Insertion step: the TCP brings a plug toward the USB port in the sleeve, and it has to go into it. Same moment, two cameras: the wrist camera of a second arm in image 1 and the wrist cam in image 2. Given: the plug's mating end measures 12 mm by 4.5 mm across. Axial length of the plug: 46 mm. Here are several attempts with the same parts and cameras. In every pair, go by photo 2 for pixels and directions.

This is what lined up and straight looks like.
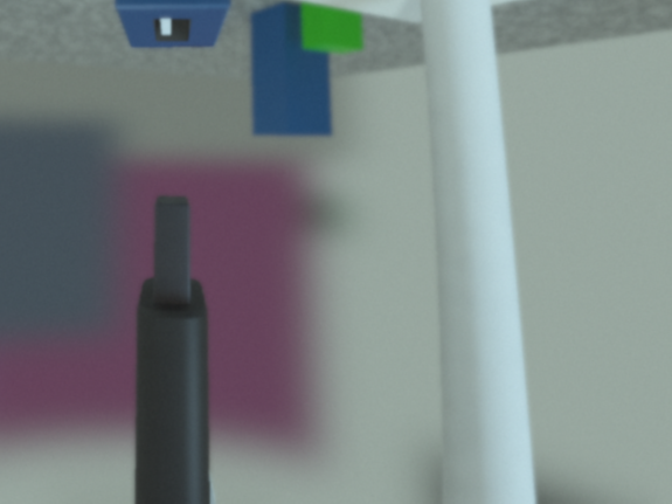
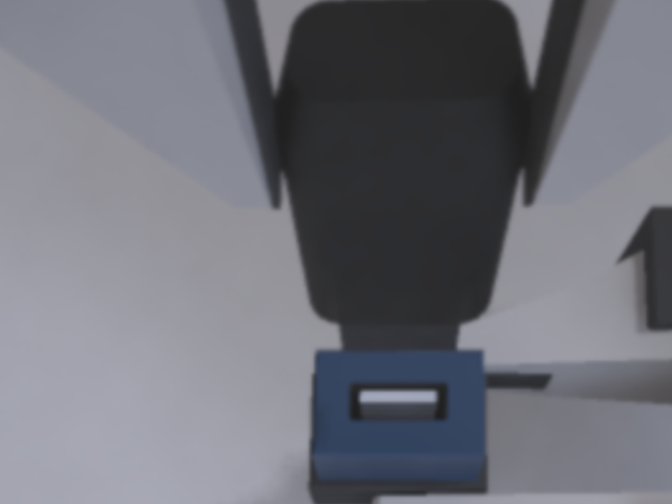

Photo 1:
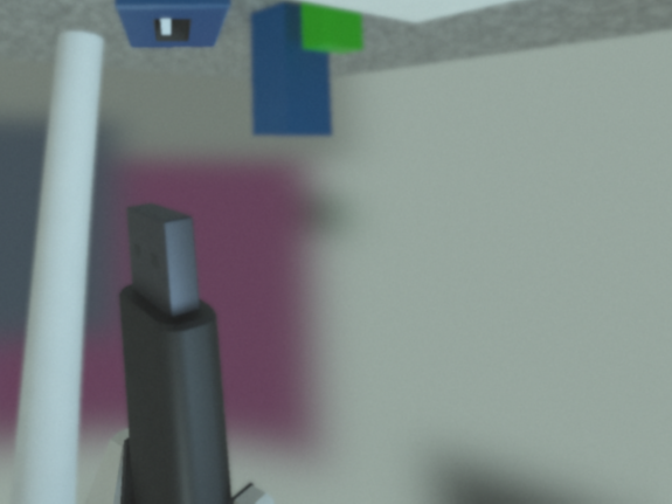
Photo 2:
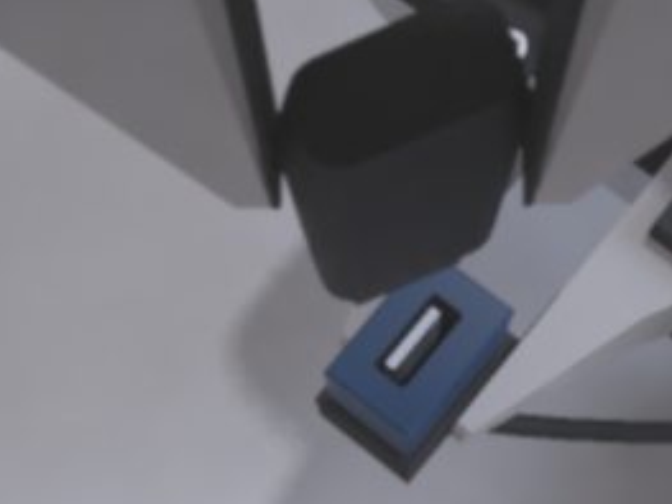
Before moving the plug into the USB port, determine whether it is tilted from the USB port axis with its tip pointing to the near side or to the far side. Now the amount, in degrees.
far side, 7°
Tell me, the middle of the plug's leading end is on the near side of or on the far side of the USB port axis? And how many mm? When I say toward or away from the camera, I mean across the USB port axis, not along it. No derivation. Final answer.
far side, 0.2 mm
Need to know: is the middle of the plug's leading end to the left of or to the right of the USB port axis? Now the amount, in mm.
left, 2.4 mm
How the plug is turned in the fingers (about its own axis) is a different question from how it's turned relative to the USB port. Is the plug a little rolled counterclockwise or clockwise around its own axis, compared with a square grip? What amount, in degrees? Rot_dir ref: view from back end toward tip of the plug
counterclockwise, 23°
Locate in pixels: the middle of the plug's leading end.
[400, 265]
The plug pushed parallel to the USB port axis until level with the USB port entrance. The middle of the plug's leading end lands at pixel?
[399, 338]

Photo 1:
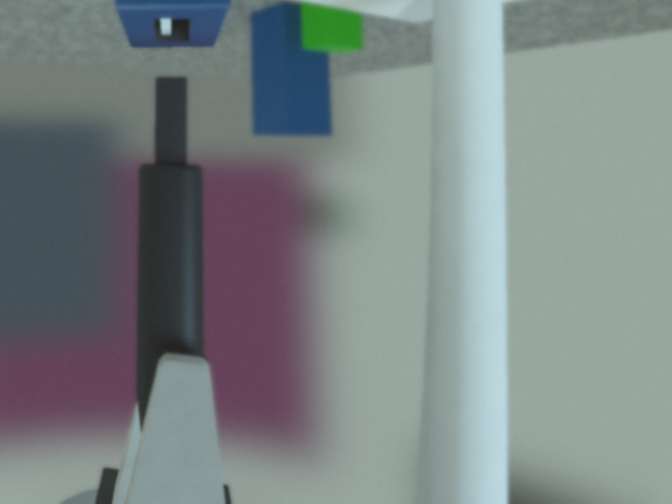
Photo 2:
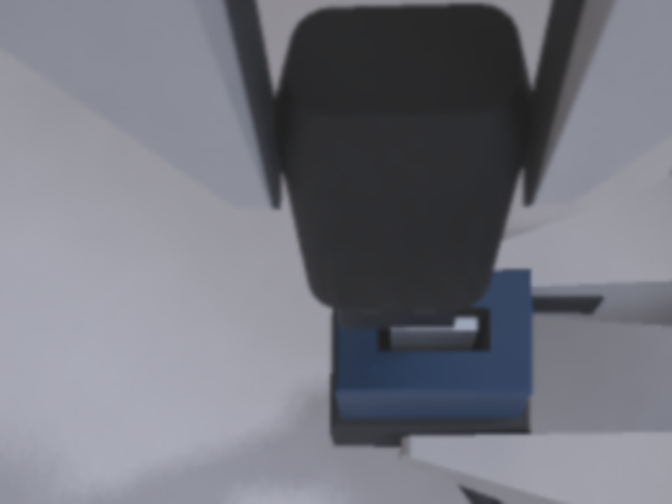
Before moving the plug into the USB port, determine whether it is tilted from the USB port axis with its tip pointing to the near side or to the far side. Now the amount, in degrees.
0°
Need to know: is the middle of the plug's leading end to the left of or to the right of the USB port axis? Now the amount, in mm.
left, 4.0 mm
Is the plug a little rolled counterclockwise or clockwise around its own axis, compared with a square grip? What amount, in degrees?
0°
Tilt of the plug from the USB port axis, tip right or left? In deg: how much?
0°
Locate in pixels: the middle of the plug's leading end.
[397, 308]
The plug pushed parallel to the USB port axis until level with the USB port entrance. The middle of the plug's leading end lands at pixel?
[397, 328]

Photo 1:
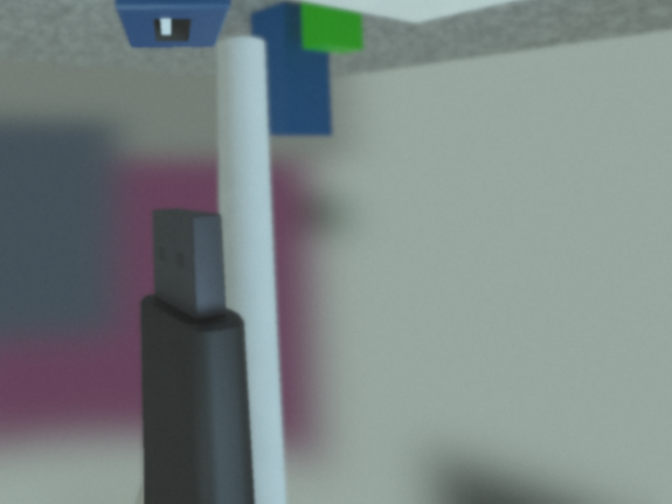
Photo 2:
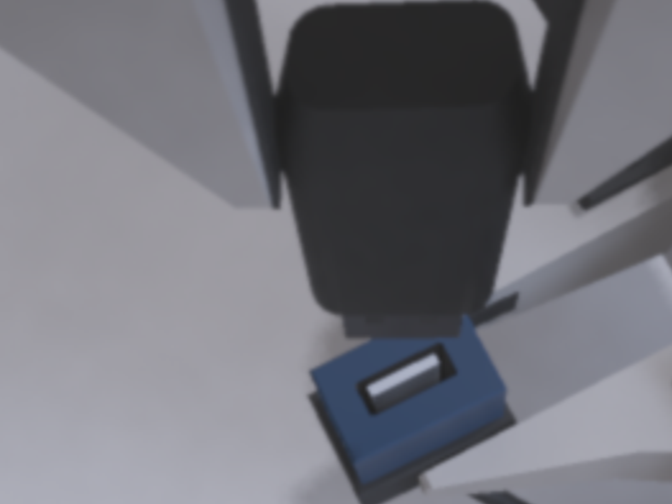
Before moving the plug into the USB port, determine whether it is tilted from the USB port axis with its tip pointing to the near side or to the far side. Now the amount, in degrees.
far side, 1°
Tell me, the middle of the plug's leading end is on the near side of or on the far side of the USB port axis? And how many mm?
near side, 1.6 mm
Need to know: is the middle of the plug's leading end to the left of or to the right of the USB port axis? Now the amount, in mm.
right, 0.5 mm
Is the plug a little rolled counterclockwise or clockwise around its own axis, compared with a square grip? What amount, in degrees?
0°
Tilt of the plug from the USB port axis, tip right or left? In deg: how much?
left, 3°
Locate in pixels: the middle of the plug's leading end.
[402, 318]
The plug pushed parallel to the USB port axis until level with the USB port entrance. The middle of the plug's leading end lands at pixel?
[411, 390]

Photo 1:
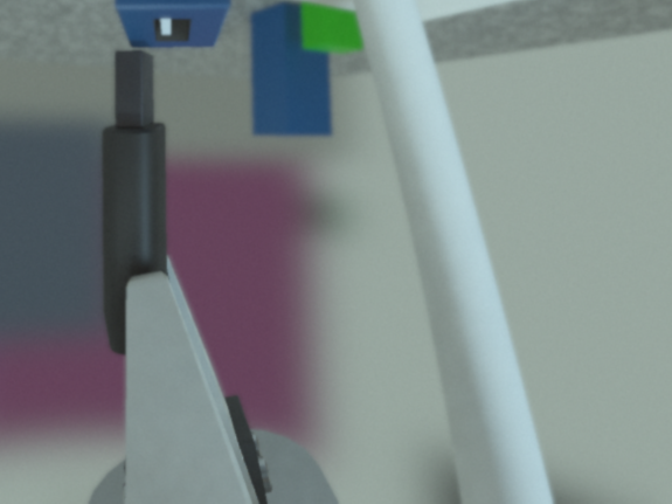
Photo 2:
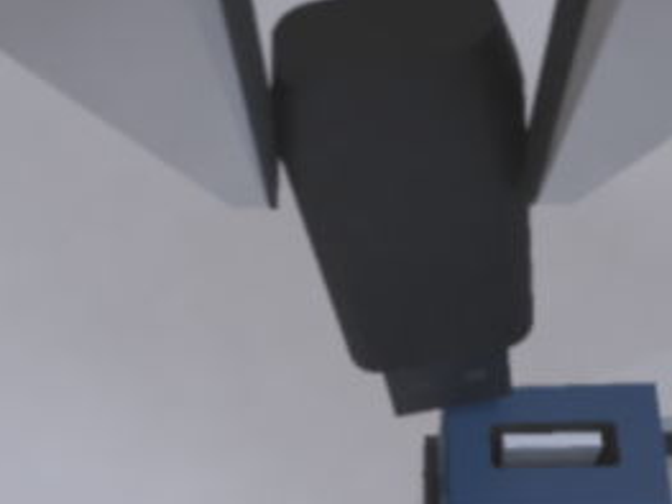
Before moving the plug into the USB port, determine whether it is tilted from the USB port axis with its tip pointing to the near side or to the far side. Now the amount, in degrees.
far side, 2°
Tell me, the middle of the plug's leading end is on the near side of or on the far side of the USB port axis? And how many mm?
far side, 3.8 mm
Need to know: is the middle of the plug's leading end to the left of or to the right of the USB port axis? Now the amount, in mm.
left, 11.2 mm
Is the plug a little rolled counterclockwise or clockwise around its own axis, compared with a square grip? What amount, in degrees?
counterclockwise, 8°
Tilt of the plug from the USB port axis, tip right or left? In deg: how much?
right, 8°
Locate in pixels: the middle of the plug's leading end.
[450, 389]
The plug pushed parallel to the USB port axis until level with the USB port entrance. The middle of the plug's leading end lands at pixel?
[450, 393]
